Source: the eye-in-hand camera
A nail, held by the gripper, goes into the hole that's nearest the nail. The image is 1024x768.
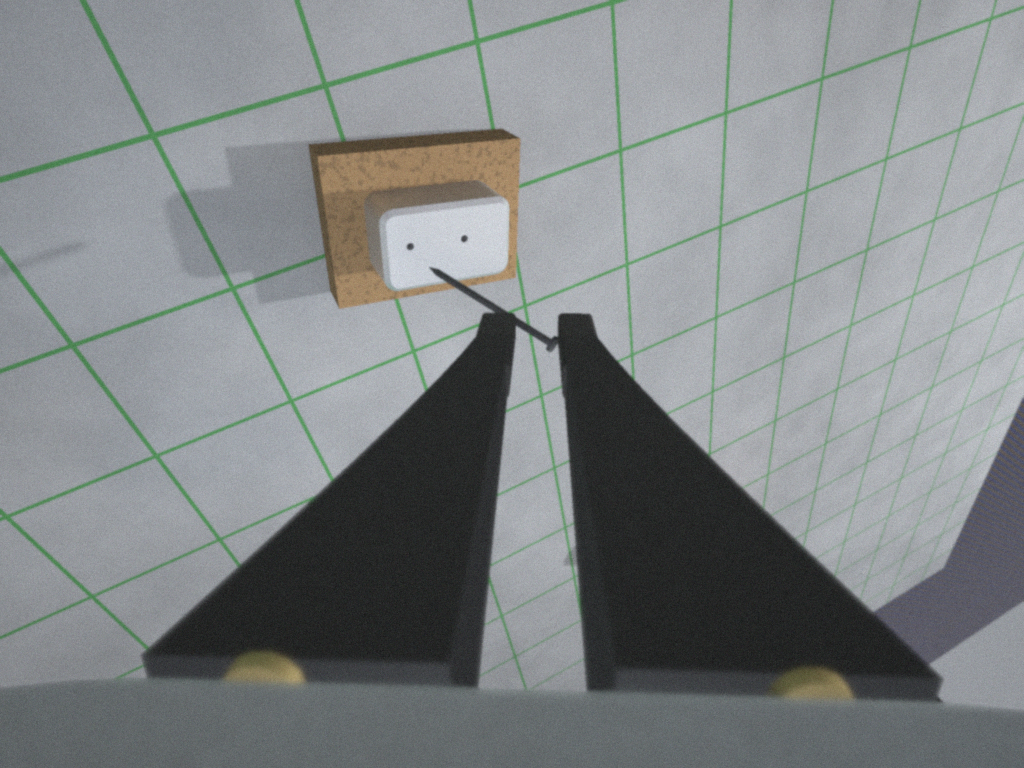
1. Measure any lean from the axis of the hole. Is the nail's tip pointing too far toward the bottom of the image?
No
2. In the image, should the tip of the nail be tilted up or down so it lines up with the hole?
down
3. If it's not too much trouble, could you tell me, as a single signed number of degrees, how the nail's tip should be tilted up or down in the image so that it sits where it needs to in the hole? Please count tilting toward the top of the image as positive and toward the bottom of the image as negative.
-15°
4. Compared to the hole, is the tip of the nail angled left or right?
Left.
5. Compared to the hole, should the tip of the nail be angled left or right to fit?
Right.
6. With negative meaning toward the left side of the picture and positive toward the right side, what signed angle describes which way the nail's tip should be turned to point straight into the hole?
+29°
